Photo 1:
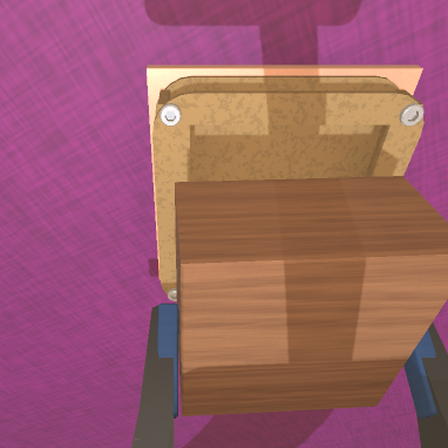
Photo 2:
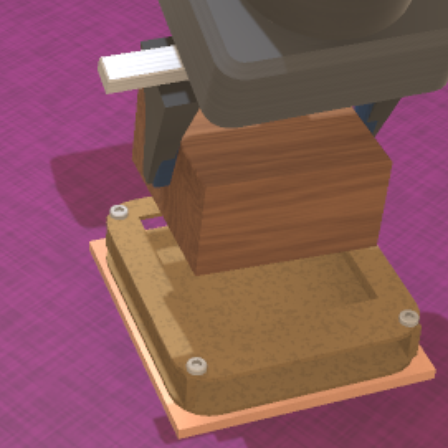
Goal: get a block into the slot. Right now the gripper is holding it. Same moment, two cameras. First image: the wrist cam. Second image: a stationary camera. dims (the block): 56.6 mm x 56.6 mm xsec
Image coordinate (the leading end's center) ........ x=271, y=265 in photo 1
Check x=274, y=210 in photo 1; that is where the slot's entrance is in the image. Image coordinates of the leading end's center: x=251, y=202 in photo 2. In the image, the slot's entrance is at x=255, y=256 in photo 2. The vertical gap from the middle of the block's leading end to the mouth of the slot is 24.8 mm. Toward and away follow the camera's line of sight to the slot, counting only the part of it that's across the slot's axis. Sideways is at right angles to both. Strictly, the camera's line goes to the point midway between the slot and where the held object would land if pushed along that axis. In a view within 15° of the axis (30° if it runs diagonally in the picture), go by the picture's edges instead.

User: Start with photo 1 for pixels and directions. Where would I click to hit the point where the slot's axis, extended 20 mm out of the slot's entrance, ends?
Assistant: x=285, y=247
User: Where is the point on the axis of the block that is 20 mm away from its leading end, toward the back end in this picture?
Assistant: x=288, y=315
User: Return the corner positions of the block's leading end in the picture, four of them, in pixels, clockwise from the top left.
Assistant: x=174, y=181, x=401, y=174, x=339, y=324, x=177, y=331
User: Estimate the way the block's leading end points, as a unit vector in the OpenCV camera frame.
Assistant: [-0.05, -0.68, 0.73]
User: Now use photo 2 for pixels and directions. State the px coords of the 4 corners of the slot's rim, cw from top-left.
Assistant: x=138, y=216, x=304, y=184, x=379, y=298, x=200, y=337
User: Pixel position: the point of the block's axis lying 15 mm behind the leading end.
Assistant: x=256, y=162
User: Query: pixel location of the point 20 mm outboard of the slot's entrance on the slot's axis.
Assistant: x=259, y=206
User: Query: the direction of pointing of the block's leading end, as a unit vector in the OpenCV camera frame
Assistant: [-0.08, 0.83, 0.55]
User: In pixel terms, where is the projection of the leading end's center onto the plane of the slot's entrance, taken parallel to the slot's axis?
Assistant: x=246, y=265
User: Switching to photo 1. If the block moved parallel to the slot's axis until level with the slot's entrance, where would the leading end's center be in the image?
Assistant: x=259, y=217
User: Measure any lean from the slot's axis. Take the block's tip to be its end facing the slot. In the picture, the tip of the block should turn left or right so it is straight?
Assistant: right
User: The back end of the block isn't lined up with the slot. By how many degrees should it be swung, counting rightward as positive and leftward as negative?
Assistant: -3°
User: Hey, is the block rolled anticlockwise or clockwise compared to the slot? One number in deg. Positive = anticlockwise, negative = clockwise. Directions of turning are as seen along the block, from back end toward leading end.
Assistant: 0
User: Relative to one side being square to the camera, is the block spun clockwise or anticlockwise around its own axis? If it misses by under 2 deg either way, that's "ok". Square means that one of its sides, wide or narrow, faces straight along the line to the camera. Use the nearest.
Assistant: Clockwise
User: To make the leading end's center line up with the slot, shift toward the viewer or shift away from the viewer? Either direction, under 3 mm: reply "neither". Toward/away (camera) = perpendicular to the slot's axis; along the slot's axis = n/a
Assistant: neither
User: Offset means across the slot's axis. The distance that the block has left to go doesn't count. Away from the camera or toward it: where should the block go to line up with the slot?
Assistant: Toward it
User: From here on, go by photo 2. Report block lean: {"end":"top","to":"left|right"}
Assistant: {"end":"top","to":"right"}
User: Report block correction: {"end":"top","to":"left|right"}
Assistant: {"end":"top","to":"left"}
